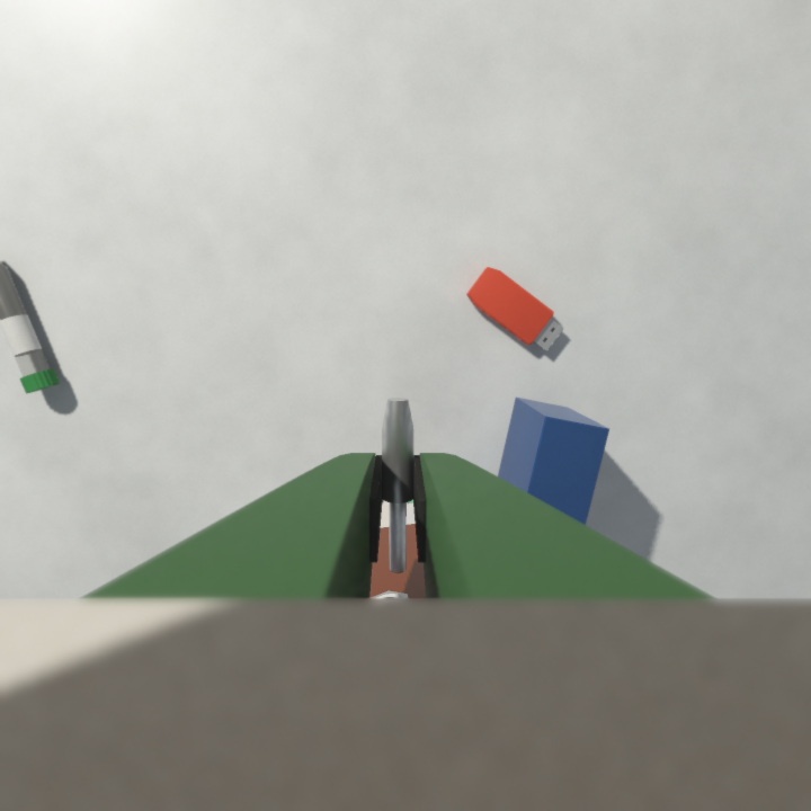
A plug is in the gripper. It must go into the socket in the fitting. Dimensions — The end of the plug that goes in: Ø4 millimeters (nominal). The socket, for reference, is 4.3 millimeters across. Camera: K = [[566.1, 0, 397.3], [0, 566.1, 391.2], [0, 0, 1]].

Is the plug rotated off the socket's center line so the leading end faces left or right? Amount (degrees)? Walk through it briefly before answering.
Leading end at (397, 570)
30 mm back along its center line: (397, 447)
If it were straight, that would be at (381, 448)
The difference has a component of 16.0 px right
At about 4.33 px/mm, that's 16.0 / 4.33 = 3.7 mm
Its rear end leans asin(3.7 / 30) = 7° that way, so its leading end points left
=> 7 degrees left
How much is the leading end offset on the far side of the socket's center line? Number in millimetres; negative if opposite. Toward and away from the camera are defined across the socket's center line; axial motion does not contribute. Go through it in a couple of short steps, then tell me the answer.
Leading end at (397, 570), socket at (388, 601)
Gap along the axis ≈ 4.7 mm
Pushed straight in, it lands at (400, 589)
Its miss has a component of 10.3 px away from the camera
Scale that way ≈ 2.05 px/mm
Offset = 10.3 / 2.05 = 5.0 mm
=> 5.0
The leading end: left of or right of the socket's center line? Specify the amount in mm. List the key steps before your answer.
Leading end at (397, 570), socket at (388, 601)
Gap along the axis ≈ 4.7 mm
Pushed straight in, it lands at (400, 589)
Its miss has a component of 13.5 px right
Scale that way ≈ 4.27 px/mm
Offset = 13.5 / 4.27 = 3.2 mm
=> 3.2 mm right
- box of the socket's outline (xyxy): [379, 596, 397, 606]
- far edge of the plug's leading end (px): (397, 568)
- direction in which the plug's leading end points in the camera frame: [0.00, 0.99, 0.14]
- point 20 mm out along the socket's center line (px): (377, 518)
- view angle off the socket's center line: 63 degrees
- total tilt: 7 degrees
